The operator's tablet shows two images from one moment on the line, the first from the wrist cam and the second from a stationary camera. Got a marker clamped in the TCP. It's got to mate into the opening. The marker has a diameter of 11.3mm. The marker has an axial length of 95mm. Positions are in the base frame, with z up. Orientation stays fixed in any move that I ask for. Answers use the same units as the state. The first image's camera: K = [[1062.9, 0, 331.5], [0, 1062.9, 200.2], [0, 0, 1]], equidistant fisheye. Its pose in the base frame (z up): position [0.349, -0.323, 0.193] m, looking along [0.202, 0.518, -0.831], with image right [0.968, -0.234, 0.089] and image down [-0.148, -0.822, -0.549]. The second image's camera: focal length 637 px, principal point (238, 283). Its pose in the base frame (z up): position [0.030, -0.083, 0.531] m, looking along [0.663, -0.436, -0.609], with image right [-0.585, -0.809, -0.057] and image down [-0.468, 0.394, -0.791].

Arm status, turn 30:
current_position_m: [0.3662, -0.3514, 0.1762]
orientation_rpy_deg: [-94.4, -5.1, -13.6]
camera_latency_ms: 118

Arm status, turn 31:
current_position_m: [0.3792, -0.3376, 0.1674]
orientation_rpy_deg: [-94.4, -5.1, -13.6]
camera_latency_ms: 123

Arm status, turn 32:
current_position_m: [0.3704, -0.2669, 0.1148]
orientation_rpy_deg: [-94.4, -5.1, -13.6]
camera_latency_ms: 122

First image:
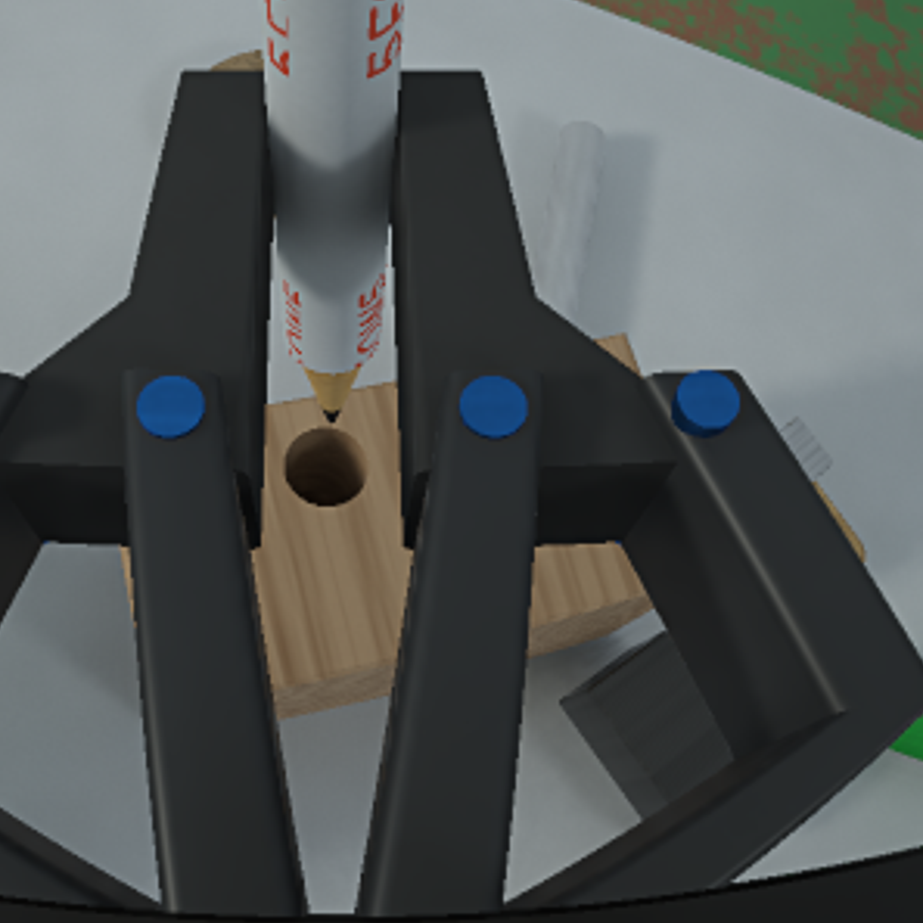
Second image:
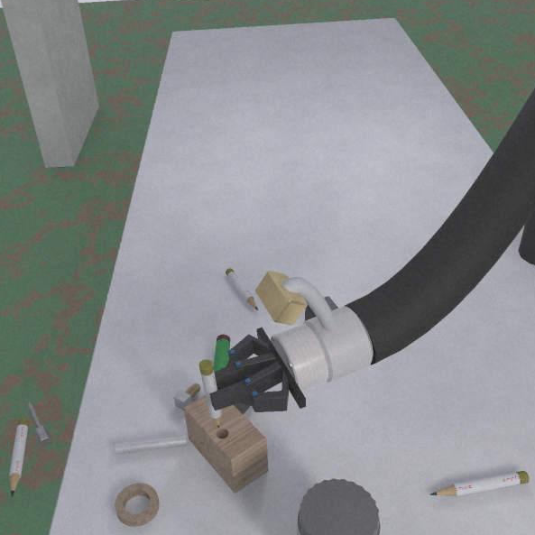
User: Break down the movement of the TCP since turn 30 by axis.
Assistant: [0.0042, 0.0845, -0.0614]
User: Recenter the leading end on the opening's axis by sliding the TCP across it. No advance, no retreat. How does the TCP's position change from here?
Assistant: [-0.0006, -0.0029, 0.0000]
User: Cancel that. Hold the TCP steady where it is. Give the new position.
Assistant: [0.3704, -0.2669, 0.1148]
